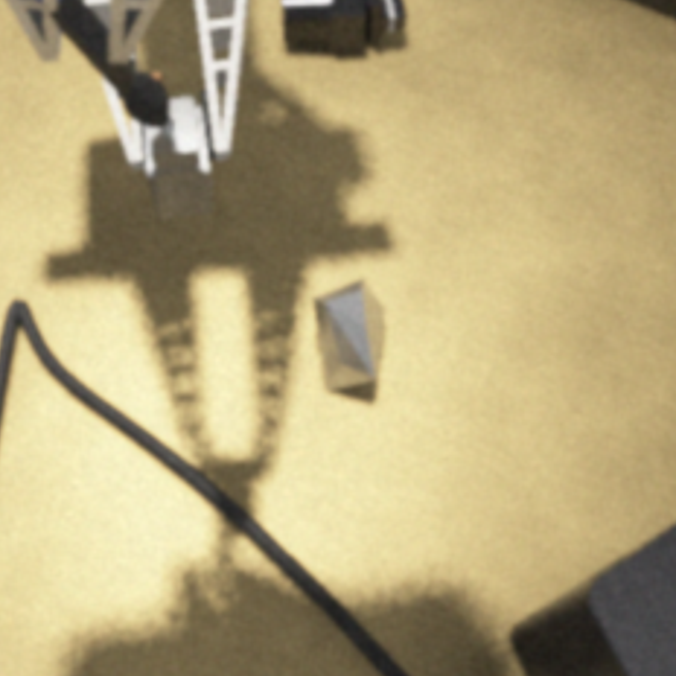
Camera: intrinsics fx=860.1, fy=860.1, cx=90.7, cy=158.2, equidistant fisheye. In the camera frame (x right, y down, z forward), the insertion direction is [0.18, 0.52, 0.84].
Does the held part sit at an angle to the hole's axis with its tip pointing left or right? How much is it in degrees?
17° right
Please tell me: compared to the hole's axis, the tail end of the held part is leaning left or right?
Left
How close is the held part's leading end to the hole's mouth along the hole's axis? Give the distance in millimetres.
0 mm
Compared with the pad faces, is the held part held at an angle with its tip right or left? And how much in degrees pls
27° right
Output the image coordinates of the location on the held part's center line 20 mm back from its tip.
(134, 86)
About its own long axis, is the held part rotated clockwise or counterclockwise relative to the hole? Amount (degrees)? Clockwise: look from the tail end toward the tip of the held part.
Can't tell exactly from this view: probably between 49° clockwise and 7° clockwise. A closer look or another angle would help.
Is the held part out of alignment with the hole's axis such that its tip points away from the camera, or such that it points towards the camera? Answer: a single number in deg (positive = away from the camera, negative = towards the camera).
2
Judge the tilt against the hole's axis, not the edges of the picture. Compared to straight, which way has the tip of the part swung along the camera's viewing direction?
Away from the camera
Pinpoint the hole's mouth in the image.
(172, 125)
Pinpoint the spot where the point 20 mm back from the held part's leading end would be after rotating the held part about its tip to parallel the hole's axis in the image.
(161, 76)
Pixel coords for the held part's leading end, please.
(172, 131)
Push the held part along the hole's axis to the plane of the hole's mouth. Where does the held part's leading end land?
(172, 131)
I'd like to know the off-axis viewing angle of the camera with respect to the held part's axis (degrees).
36
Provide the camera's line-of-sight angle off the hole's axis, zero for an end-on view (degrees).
34
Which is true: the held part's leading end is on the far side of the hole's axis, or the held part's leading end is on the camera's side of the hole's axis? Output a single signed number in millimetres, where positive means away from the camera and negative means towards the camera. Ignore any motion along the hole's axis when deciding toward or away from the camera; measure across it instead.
-2
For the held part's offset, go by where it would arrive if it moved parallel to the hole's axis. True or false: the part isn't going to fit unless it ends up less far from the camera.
False
